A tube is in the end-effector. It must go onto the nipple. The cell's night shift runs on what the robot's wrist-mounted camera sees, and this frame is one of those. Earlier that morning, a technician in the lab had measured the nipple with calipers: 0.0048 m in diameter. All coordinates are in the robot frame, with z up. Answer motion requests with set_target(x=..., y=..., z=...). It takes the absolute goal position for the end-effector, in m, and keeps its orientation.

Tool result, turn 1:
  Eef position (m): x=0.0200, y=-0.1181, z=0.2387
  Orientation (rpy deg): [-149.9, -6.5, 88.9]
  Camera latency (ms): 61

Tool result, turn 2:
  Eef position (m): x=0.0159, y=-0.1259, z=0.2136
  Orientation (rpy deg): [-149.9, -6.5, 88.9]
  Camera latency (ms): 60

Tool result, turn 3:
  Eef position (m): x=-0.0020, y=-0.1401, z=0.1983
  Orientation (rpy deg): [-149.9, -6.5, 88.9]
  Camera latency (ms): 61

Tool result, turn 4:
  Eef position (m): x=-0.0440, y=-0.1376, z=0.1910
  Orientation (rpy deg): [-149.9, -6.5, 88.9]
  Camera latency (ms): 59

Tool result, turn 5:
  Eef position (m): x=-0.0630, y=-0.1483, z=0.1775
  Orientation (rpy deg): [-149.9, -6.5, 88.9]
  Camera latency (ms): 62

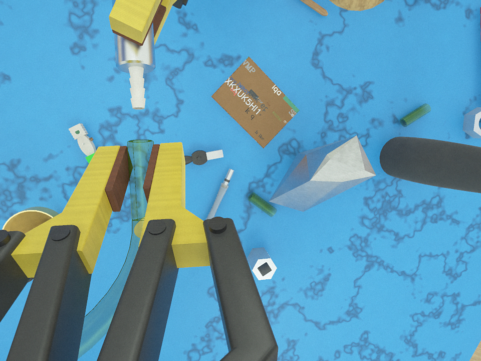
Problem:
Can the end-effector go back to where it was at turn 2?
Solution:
set_target(x=0.0159, y=-0.1259, z=0.2136)
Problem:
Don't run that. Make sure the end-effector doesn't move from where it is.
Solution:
set_target(x=-0.0630, y=-0.1483, z=0.1775)
